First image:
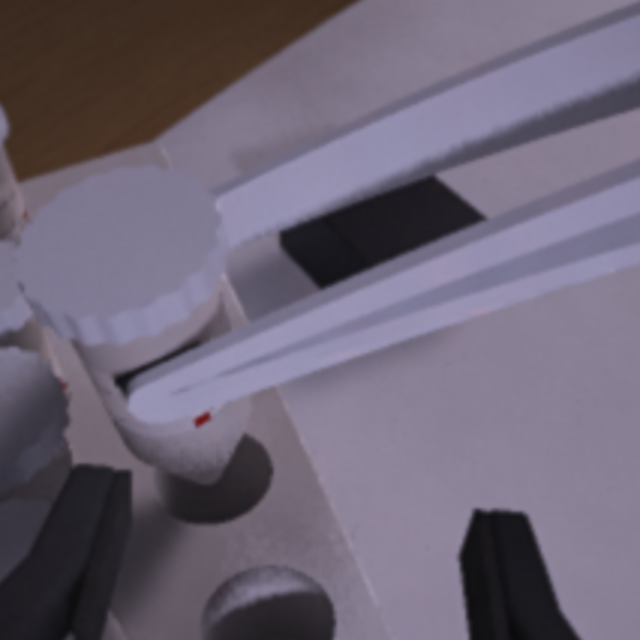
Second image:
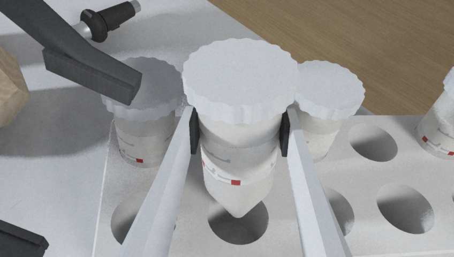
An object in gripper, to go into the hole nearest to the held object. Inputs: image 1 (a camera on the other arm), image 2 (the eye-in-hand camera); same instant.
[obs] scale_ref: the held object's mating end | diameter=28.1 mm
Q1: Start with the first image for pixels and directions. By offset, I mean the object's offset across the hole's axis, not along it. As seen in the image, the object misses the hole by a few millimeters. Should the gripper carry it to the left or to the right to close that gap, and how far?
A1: To the right, 1 mm
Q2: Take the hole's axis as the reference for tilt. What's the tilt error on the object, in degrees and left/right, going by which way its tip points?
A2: 3° right
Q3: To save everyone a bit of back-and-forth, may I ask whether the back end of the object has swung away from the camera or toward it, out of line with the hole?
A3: Toward
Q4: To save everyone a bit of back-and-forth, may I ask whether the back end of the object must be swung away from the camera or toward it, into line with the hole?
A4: Away
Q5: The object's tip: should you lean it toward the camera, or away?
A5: toward
